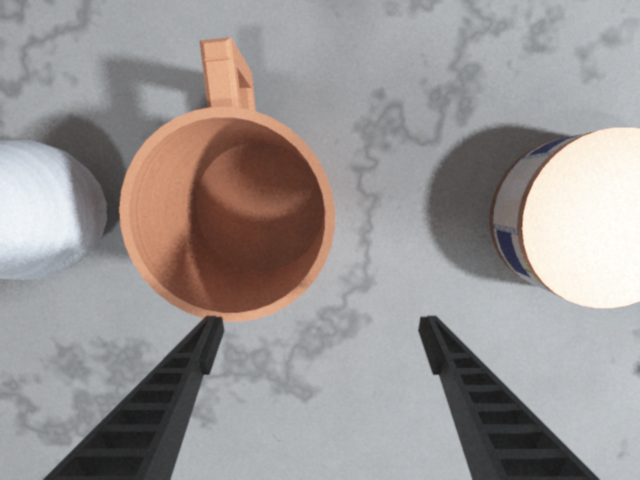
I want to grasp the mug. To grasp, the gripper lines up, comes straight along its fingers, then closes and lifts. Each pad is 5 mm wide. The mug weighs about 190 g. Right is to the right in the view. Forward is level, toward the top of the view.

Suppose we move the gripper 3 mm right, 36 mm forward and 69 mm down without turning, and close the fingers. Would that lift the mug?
Yes

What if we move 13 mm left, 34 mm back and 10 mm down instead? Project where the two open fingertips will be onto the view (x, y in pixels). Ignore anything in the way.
[196, 414] and [367, 414]

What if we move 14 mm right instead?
[273, 322] and [468, 323]

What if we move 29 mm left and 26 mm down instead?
[159, 296] and [316, 296]

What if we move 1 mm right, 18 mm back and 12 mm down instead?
[238, 363] and [409, 363]
